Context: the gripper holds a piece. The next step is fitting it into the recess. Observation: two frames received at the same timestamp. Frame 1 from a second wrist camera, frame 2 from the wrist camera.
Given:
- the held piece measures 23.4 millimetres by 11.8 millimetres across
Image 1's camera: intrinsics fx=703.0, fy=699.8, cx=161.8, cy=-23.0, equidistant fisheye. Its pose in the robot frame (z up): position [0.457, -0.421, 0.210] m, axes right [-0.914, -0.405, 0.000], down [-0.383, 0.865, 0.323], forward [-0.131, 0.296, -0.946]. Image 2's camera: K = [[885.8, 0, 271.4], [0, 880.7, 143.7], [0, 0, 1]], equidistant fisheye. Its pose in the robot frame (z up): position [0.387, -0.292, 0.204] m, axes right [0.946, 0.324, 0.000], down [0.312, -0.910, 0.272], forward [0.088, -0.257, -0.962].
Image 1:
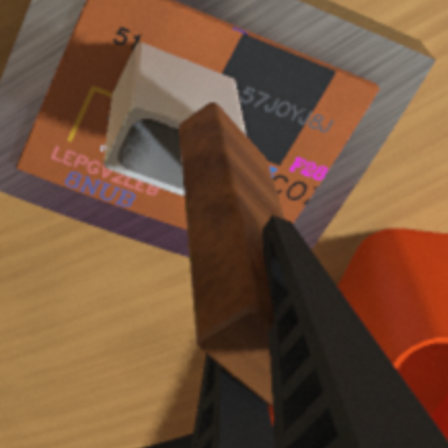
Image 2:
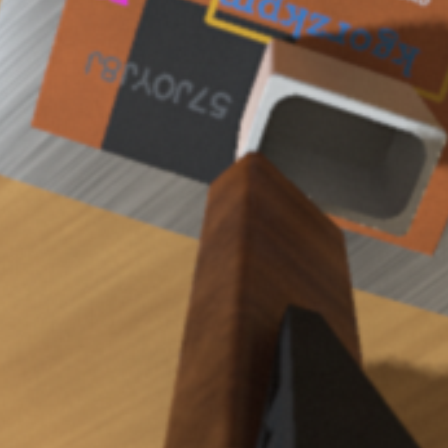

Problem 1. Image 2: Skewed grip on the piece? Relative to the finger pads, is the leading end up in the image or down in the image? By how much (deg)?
up, 5°
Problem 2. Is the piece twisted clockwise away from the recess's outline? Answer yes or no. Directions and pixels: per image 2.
Yes
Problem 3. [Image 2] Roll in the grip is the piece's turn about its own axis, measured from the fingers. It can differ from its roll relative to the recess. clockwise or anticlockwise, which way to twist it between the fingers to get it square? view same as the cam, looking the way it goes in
anticlockwise
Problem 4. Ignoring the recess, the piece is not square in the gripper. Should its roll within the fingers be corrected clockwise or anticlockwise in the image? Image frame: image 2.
Anticlockwise
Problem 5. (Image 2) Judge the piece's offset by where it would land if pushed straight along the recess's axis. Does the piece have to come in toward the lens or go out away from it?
in
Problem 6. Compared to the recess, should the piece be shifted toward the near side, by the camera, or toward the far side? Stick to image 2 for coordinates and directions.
Toward the near side, 7 mm.
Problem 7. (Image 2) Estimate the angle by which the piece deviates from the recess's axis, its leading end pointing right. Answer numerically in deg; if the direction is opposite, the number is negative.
1
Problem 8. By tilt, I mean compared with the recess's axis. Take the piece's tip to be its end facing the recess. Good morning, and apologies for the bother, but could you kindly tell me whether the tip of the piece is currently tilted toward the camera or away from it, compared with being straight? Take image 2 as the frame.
Toward
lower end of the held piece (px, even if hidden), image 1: (223, 144)
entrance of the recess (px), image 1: (175, 158)
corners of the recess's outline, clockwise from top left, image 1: (137, 113), (240, 151), (211, 199), (111, 164)
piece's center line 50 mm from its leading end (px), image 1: (248, 267)
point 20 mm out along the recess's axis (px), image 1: (177, 205)
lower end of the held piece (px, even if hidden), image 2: (277, 212)
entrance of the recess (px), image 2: (340, 158)
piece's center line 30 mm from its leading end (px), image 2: (277, 304)
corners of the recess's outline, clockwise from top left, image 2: (278, 87), (434, 139), (399, 226), (246, 177)
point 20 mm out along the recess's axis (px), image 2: (350, 196)
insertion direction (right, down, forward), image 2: [0.00, -0.27, 0.96]
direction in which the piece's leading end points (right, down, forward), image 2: [0.01, -0.36, 0.93]
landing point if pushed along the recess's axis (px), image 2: (277, 203)
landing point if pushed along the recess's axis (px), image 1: (222, 134)
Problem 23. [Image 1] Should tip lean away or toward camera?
toward
